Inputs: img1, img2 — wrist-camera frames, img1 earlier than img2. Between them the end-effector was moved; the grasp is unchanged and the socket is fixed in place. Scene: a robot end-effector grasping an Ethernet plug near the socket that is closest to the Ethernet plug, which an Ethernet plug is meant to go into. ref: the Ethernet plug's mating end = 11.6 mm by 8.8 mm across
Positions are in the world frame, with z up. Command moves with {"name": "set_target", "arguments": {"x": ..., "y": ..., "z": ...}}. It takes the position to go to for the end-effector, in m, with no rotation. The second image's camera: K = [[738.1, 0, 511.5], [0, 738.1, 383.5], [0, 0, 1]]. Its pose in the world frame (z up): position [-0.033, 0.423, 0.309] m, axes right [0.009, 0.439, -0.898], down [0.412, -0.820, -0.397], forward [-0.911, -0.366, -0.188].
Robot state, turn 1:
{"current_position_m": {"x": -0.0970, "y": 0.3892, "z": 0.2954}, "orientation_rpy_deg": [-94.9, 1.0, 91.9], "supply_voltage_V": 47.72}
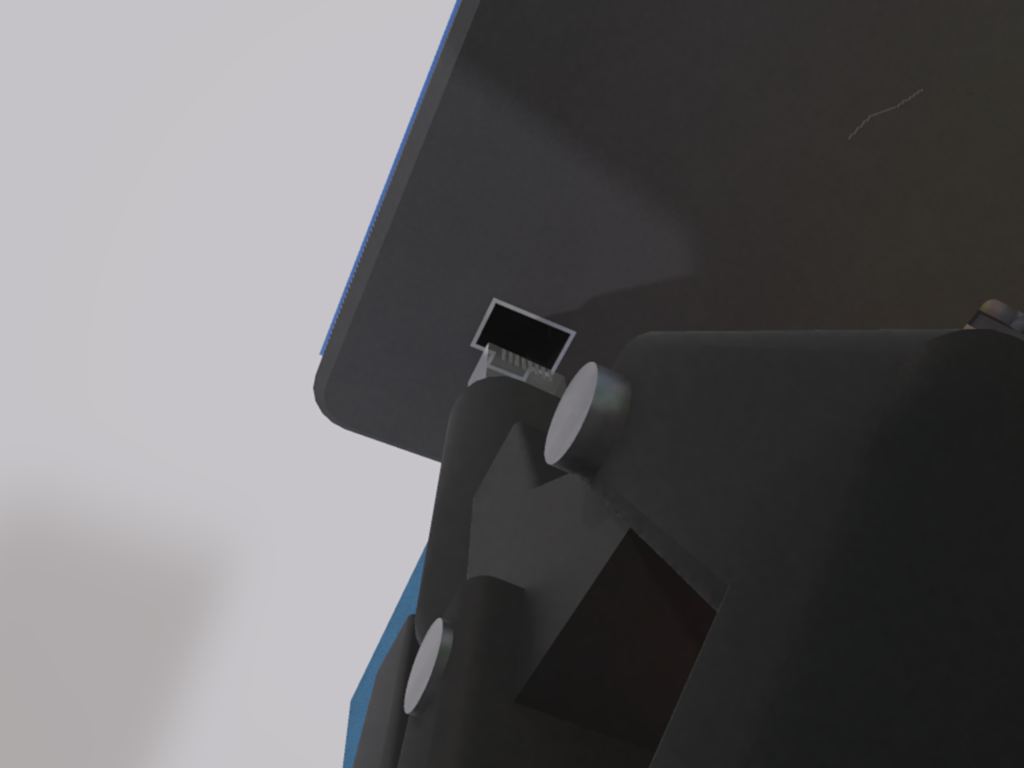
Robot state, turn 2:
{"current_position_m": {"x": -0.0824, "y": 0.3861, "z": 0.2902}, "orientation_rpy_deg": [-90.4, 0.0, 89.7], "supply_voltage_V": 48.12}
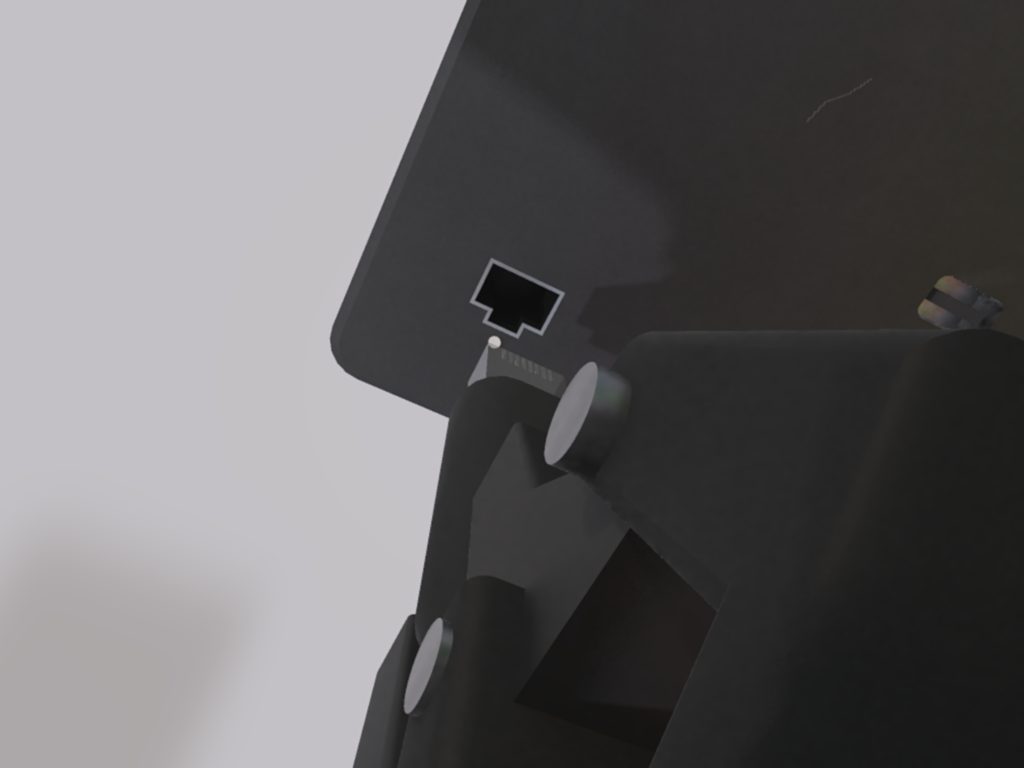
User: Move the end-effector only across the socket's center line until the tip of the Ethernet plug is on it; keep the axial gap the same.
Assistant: {"name": "set_target", "arguments": {"x": -0.0824, "y": 0.3909, "z": 0.2921}}
